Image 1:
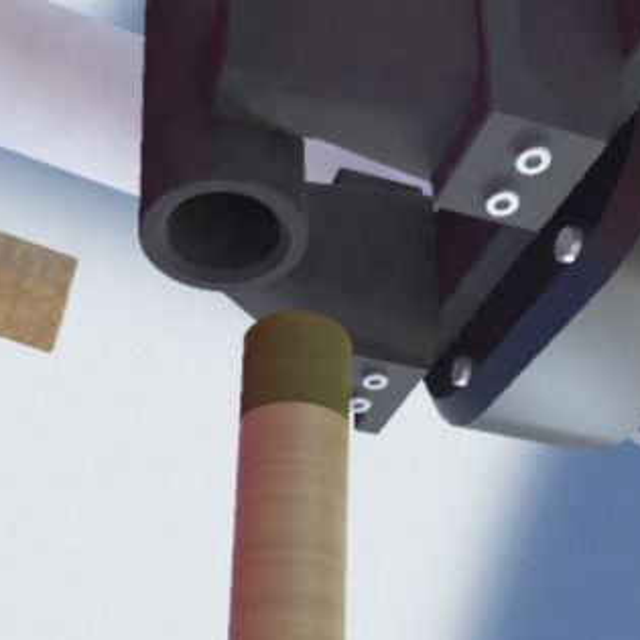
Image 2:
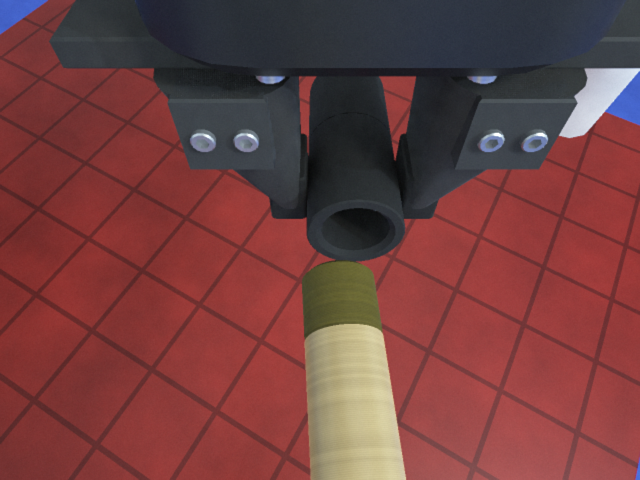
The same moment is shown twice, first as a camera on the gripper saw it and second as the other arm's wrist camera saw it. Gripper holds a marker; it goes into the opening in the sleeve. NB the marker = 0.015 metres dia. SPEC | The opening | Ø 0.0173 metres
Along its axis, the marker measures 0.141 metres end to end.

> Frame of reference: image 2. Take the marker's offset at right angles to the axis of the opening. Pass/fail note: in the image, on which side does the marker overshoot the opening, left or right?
Left

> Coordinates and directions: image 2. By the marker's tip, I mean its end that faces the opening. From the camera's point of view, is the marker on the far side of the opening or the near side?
The near side

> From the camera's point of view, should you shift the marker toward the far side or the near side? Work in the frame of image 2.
The far side

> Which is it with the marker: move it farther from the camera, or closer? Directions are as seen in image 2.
Move it farther from the camera, 9.6 mm.

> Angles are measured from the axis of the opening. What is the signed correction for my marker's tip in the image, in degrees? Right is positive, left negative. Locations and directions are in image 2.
3°

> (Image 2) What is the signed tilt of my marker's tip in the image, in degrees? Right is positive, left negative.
-3°

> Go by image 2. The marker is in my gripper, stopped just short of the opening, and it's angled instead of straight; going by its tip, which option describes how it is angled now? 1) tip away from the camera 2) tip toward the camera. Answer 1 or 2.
2

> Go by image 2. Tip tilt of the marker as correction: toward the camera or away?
As correction, the tip should be tilted 3° away from the camera.

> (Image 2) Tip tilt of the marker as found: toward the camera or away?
As found, the tip is tilted 3° toward the camera.
